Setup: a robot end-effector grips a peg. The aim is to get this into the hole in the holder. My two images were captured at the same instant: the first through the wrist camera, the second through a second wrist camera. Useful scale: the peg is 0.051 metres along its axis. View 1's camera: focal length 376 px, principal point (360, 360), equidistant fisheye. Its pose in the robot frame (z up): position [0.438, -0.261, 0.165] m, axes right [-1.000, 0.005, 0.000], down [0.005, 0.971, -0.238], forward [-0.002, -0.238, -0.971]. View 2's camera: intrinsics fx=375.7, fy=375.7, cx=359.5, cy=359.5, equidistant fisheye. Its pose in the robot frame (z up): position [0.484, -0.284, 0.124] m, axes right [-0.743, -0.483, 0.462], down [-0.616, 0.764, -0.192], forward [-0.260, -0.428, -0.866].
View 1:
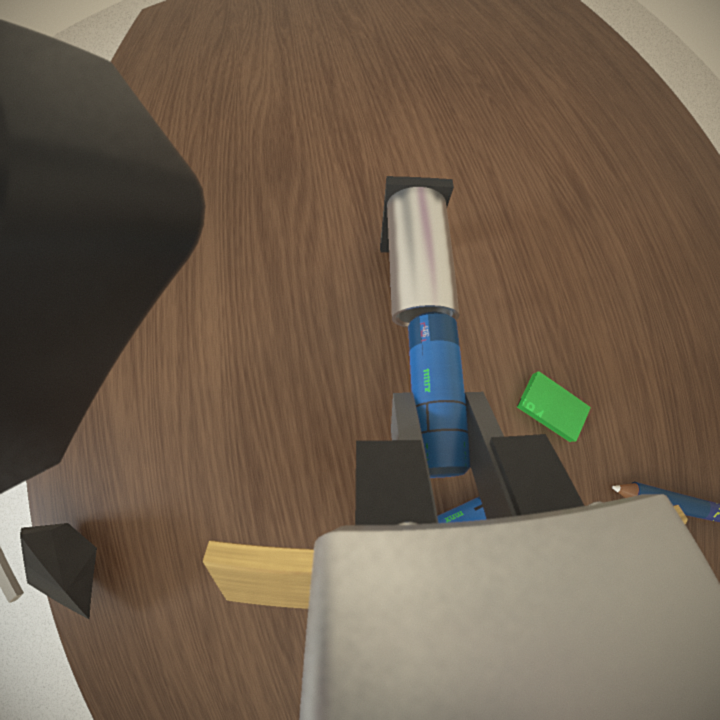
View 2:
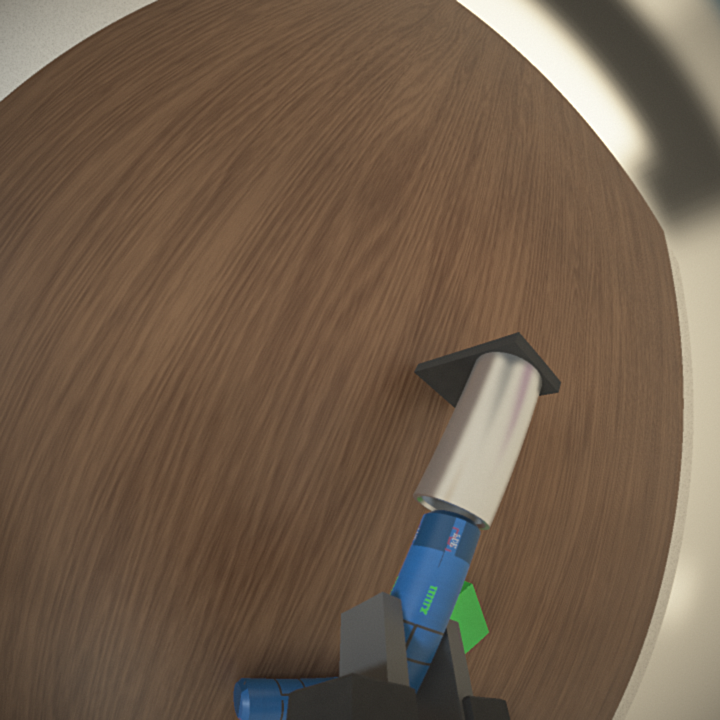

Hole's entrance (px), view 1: (425, 317)
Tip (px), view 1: (432, 321)
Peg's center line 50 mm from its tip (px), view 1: (442, 472)
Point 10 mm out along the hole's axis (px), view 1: (427, 346)
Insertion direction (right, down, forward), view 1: [0.00, -0.97, 0.24]
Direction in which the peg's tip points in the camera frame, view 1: [0.00, -0.92, 0.39]
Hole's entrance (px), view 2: (450, 512)
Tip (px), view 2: (453, 519)
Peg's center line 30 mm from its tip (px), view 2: (412, 622)
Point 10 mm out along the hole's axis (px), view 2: (434, 545)
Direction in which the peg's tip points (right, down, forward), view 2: [0.41, -0.72, 0.56]
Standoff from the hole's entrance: 1.2 mm
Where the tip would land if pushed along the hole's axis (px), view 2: (455, 516)
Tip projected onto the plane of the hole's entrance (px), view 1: (431, 318)

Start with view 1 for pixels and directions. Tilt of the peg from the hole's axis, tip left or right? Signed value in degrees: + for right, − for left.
-1

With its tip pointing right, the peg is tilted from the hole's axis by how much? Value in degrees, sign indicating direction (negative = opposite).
-1

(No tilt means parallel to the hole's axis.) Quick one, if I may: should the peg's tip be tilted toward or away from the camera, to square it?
Toward

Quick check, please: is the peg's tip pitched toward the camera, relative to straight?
No

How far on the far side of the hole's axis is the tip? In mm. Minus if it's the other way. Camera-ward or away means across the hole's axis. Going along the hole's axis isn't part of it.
+0.6

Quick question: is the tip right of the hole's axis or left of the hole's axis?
Right
